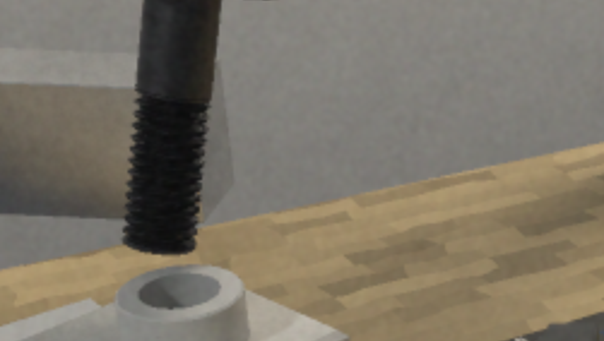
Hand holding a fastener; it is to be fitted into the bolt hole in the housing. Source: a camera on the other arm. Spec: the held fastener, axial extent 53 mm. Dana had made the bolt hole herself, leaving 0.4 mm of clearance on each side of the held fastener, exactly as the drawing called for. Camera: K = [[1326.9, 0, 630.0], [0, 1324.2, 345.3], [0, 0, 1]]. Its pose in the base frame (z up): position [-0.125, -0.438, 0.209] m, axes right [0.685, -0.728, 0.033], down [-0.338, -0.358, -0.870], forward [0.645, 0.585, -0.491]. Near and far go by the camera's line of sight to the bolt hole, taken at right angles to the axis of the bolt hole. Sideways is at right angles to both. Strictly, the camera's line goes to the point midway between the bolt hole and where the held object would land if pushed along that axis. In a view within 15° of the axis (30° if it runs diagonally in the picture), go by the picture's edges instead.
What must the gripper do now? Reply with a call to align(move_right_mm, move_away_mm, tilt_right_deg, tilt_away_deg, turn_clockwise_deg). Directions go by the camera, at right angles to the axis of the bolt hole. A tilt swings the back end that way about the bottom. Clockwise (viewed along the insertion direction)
align(2.1, -9.7, -13, -8, 0)
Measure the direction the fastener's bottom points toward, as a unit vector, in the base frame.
[-0.27, -0.03, -0.96]
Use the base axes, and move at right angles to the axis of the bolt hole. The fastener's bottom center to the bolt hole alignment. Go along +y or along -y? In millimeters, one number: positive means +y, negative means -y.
-9.6
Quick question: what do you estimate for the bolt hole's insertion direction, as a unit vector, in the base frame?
[0.00, 0.00, -1.00]
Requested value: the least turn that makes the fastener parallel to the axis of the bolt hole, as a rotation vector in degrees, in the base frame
[2, -15, 0]
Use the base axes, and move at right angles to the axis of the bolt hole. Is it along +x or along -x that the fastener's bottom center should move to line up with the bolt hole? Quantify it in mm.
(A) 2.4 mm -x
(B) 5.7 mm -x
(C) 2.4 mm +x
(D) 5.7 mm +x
A
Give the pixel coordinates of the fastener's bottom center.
x=158, y=245
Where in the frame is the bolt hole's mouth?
x=179, y=290
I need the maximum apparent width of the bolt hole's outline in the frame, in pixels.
83
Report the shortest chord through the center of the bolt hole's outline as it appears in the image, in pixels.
35
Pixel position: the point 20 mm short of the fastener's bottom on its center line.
x=170, y=126
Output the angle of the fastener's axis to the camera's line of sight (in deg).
74
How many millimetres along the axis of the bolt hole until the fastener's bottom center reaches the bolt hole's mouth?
3.9 mm
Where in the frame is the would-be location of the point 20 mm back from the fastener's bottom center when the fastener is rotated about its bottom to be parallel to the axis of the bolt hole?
x=140, y=131
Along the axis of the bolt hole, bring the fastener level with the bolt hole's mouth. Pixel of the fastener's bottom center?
x=162, y=267
